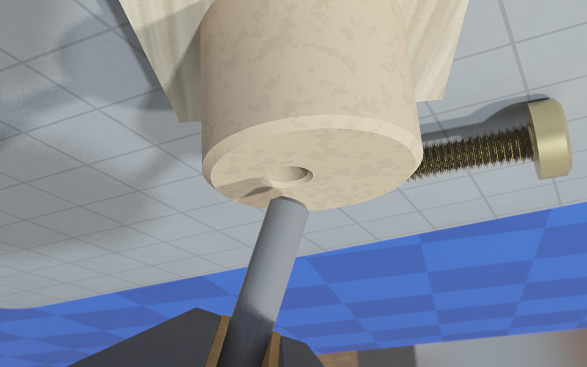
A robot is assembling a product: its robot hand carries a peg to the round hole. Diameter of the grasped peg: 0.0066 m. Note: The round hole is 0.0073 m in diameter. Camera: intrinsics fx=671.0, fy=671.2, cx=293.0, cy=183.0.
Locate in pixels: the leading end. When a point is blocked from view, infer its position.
(291, 202)
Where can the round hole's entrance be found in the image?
(286, 177)
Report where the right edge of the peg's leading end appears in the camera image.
(306, 206)
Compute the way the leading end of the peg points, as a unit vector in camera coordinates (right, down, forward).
[0.30, -0.91, 0.29]
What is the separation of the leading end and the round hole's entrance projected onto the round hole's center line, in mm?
4.6
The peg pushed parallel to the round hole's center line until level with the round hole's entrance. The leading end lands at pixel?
(289, 175)
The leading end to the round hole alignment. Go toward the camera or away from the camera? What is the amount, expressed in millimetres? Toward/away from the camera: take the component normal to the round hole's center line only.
0.5 mm away
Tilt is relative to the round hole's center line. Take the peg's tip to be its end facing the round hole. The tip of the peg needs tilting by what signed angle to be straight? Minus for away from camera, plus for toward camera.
-4.5°
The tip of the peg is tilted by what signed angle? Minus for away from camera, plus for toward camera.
+4.5°
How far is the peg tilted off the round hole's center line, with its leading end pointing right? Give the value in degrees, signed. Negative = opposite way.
20.8
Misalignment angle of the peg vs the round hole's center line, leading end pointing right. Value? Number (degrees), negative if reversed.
20.8
